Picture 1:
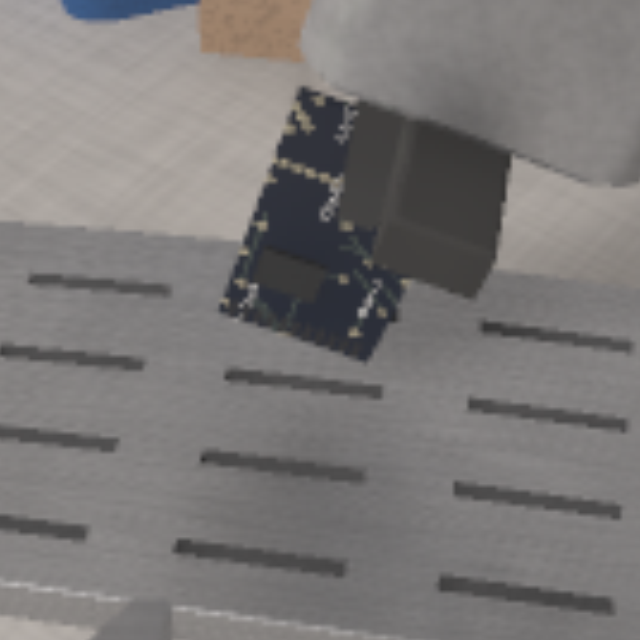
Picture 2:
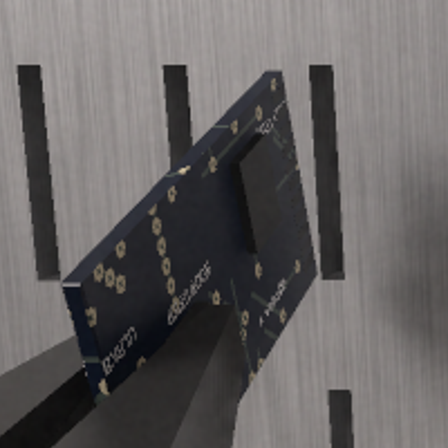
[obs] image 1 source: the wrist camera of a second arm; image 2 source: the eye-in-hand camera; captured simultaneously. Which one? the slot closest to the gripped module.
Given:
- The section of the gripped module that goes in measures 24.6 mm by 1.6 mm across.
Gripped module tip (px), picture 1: (294, 335)
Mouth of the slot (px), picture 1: (303, 383)
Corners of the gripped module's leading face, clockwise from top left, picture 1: (220, 306), (369, 356), (367, 364), (217, 313)
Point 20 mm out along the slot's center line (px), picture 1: (298, 295)
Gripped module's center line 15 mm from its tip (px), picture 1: (321, 272)
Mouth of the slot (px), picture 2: (327, 174)
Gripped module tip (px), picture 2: (293, 175)
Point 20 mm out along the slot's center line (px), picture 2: (264, 195)
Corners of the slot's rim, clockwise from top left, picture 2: (308, 64), (332, 64), (344, 280), (321, 280)
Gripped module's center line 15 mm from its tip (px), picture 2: (247, 237)
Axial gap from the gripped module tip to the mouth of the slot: 11.1 mm
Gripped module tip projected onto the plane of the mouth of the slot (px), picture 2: (326, 165)
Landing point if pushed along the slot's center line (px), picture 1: (296, 382)
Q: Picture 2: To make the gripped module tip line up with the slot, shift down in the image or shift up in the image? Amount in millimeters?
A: 1.0 mm down
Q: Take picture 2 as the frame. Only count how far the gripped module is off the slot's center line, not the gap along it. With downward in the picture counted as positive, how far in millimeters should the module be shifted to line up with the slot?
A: +1.0 mm
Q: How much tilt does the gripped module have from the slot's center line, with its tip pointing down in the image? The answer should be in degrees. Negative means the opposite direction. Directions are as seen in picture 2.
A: -17
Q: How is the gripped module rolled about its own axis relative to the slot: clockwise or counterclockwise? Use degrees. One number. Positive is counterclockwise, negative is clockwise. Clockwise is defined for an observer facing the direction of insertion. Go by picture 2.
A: 0
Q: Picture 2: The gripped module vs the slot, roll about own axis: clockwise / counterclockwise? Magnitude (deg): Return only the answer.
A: 0°
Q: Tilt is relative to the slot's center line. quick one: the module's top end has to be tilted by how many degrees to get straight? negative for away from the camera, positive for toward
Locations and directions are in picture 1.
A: -4°
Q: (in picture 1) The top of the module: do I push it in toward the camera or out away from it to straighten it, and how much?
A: Out away from the camera, 4 degrees
